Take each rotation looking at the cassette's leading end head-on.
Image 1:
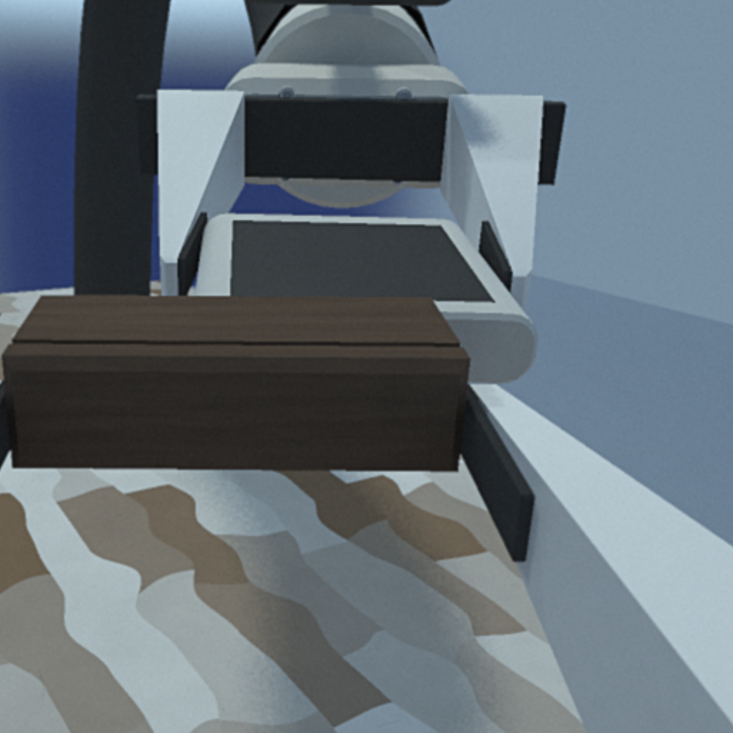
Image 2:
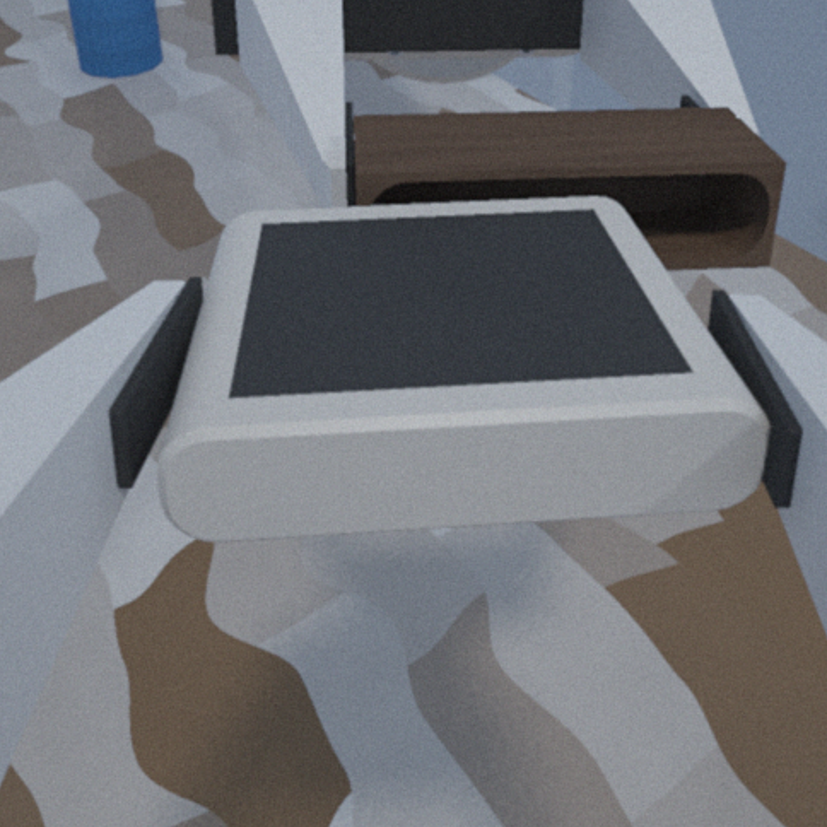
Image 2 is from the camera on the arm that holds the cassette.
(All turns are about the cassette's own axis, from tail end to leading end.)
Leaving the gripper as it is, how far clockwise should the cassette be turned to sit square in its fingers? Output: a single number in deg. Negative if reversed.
-2
